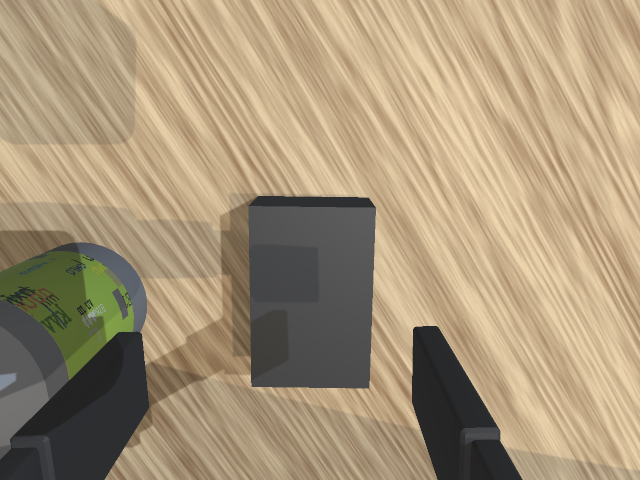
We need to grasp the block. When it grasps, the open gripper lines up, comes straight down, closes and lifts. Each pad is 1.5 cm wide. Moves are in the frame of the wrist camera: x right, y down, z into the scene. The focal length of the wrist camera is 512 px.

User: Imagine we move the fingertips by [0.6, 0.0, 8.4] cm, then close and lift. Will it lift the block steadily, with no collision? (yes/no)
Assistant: yes

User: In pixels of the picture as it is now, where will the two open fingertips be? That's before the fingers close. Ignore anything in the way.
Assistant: [238, 312] and [387, 309]

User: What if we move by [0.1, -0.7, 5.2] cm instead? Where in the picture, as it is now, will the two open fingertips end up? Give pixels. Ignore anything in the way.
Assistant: [206, 305] and [385, 301]

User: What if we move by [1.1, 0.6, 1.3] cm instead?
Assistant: [212, 381] and [449, 377]

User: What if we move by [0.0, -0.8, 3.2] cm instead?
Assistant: [186, 312] and [390, 308]

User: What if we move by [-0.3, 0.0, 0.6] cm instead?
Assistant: [139, 364] and [391, 359]

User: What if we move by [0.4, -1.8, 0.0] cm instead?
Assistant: [167, 286] and [433, 281]
